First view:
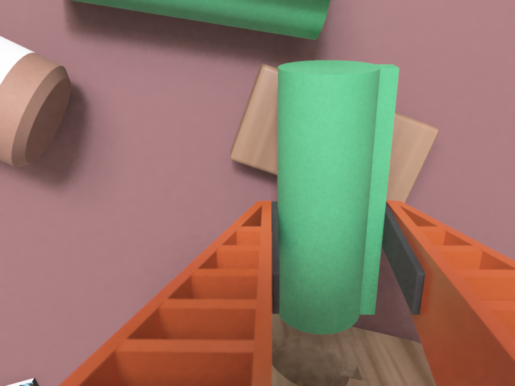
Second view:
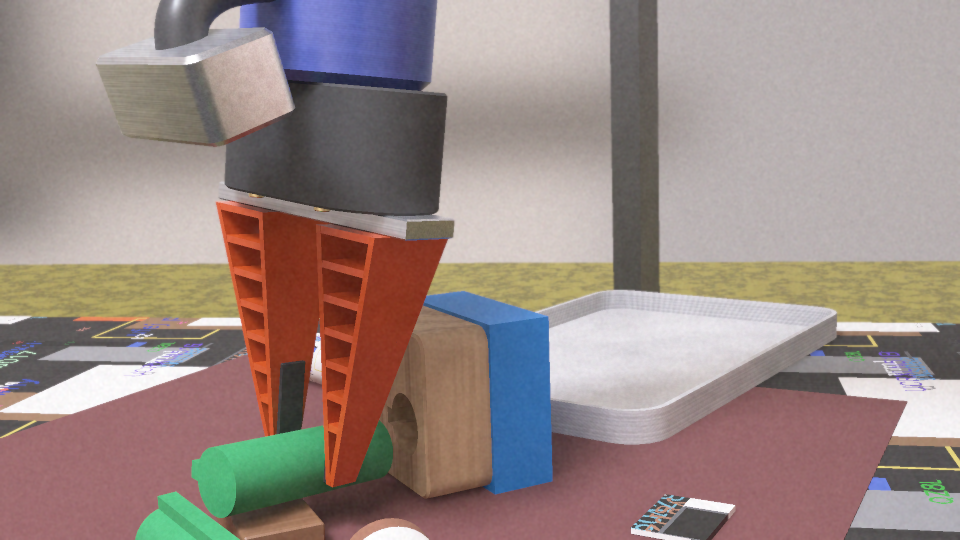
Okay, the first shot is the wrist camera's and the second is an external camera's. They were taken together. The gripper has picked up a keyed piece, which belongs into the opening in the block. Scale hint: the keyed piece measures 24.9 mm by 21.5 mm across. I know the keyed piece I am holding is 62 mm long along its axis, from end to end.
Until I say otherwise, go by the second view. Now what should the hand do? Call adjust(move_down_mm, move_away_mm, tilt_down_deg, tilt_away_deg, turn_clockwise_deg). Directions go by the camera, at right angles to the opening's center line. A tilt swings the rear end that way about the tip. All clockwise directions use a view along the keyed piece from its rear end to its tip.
adjust(-5.8, -1.6, -1, 18, -4)
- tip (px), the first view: (318, 307)
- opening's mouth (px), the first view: (308, 361)
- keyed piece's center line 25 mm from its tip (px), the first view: (321, 222)
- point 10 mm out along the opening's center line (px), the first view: (320, 329)
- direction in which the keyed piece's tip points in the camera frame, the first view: [0.02, 0.92, 0.39]
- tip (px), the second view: (372, 447)
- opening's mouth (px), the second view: (404, 424)
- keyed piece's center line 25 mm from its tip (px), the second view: (314, 460)
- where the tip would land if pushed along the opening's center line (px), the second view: (405, 441)
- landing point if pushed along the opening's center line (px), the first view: (303, 346)
